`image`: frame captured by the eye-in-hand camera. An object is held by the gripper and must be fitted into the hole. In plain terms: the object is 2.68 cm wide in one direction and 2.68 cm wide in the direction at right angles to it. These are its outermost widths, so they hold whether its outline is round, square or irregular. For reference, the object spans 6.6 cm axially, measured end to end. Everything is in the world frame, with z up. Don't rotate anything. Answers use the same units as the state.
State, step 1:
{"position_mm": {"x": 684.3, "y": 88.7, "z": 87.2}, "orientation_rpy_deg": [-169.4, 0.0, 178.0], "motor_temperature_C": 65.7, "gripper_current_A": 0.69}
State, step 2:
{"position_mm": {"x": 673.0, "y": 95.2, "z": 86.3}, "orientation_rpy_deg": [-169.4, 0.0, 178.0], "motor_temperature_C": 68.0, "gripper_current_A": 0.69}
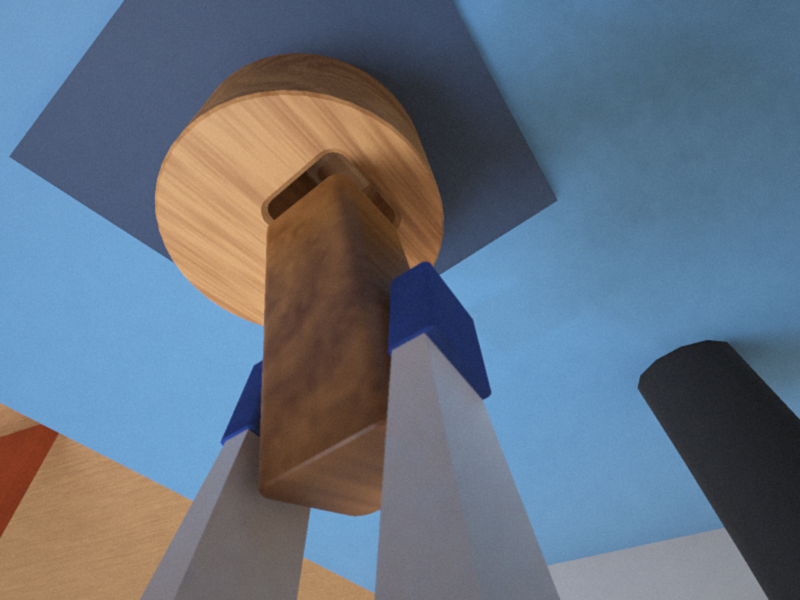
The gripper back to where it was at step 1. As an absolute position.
{"x": 684.3, "y": 88.7, "z": 87.2}
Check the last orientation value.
[-169.4, 0.0, 178.0]
